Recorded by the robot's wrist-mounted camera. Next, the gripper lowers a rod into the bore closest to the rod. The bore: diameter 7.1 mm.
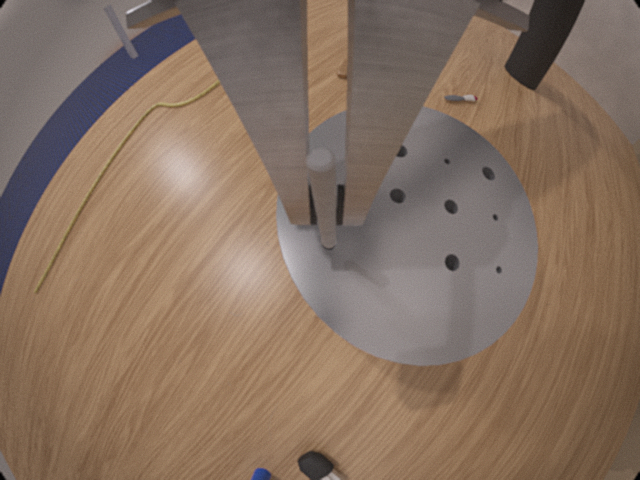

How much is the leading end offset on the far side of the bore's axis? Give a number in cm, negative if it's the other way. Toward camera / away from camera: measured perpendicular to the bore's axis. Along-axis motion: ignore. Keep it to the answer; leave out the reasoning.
-0.28
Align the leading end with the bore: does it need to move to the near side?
No
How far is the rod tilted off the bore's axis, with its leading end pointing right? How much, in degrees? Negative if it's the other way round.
2.4
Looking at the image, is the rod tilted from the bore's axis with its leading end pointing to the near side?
No
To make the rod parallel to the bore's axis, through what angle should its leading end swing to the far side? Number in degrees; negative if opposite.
-1.8
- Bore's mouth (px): (329, 242)
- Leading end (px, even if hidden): (329, 242)
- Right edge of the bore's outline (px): (335, 243)
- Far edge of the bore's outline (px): (329, 236)
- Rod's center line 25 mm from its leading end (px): (327, 223)
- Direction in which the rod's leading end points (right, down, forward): [0.06, 0.29, 0.96]
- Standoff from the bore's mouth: 1.01 cm
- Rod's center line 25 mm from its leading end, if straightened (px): (330, 221)
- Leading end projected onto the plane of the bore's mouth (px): (328, 248)
